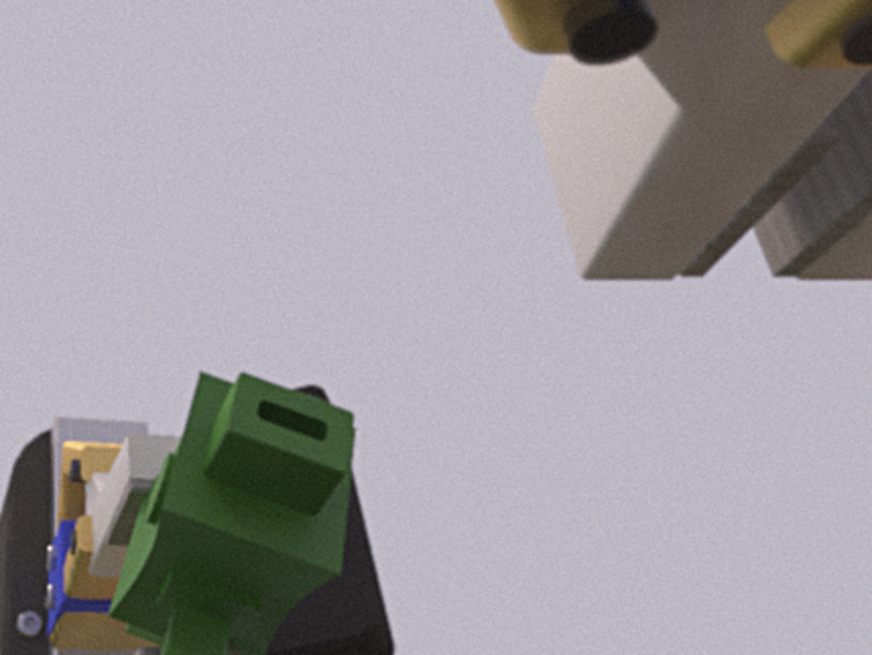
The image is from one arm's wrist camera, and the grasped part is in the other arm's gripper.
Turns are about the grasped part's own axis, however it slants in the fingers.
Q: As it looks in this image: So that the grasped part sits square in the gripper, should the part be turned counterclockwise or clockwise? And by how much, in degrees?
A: 19 deg counterclockwise

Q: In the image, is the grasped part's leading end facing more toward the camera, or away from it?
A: toward

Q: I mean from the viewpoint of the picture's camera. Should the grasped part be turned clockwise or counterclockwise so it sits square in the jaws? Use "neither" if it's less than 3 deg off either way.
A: counterclockwise

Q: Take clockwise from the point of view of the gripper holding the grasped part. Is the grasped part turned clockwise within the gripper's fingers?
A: no
